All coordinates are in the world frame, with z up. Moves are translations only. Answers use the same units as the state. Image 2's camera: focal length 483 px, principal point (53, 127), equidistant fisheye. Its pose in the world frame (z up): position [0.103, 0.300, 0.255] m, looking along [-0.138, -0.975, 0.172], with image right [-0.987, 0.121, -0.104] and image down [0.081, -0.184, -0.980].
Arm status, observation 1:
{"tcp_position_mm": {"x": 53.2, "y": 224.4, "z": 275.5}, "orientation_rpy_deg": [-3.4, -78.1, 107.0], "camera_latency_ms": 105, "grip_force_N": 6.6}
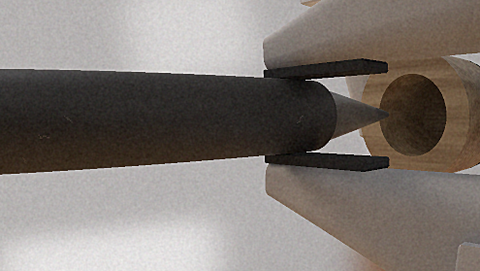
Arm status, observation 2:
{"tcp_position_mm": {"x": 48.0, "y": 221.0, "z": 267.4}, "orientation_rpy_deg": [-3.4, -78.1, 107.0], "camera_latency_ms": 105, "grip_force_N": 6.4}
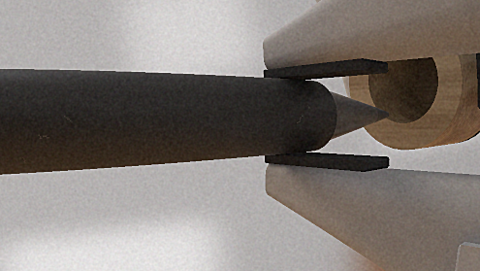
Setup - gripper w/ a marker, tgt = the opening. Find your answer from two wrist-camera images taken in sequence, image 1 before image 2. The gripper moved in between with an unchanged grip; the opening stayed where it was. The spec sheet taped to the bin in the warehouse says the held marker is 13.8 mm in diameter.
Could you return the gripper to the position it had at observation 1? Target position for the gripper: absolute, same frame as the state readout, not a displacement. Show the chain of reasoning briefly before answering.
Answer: Now at {"x": 48.0, "y": 221.0, "z": 267.4}
Move by {"x": 5.2, "y": 3.4, "z": 8.1}
x: 48.0 + 5.2 = 53.2
y: 221.0 + 3.4 = 224.4
z: 267.4 + 8.1 = 275.5
Final answer: {"x": 53.2, "y": 224.4, "z": 275.5}

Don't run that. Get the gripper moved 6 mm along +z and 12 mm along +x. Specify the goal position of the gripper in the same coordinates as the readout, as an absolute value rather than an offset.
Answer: {"x": 60.0, "y": 221.0, "z": 273.4}

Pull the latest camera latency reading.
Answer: 105 ms
